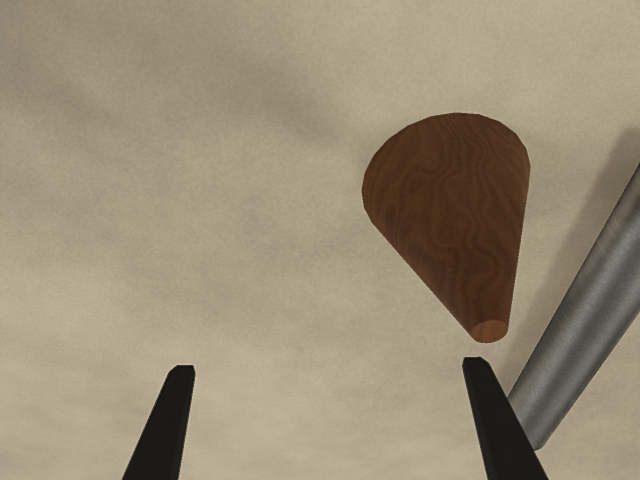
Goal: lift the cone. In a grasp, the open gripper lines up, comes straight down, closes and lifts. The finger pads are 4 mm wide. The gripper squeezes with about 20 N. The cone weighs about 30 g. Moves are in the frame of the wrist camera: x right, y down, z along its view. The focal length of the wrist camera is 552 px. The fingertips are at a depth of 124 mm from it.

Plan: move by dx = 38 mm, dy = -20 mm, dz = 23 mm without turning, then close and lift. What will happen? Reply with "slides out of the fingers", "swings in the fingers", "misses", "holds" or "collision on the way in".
holds

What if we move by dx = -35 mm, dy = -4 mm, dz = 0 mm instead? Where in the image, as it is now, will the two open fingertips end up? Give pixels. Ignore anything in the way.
[37, 352] and [304, 344]

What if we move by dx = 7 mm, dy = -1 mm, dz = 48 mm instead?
[252, 331] and [445, 325]

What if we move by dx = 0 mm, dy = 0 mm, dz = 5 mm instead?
[199, 364] and [457, 357]

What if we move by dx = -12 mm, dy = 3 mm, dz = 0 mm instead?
[142, 381] and [410, 374]

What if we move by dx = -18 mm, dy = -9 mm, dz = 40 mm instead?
[166, 307] and [368, 301]

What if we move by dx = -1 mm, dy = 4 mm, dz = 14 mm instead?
[204, 374] and [446, 367]

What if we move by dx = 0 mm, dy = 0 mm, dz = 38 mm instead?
[223, 339] and [429, 333]

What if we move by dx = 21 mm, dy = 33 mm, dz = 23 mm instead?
[294, 472] and [521, 466]
